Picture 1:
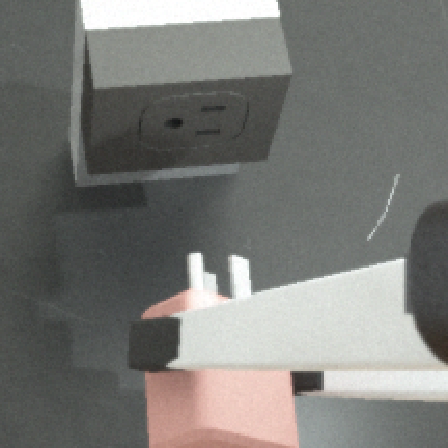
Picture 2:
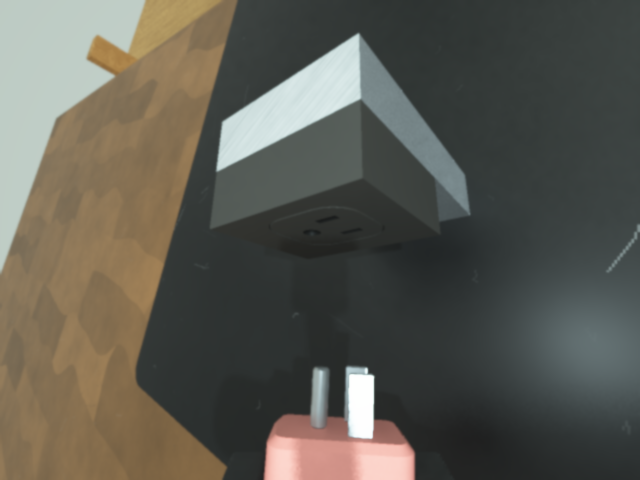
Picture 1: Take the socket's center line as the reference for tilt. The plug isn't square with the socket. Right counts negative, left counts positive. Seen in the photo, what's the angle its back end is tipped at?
5°
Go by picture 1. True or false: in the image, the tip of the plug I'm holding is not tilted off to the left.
True
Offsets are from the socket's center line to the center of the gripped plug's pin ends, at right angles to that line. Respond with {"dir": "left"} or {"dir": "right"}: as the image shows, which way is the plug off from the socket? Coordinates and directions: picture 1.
{"dir": "left"}
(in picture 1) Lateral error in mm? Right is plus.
-3 mm
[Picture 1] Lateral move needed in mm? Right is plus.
3 mm
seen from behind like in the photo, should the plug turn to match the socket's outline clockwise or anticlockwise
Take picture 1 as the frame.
anticlockwise
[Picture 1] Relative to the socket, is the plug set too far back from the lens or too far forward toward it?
Too far back from the lens, 9 mm.
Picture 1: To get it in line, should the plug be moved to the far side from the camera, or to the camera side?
To the camera side, 9 mm.
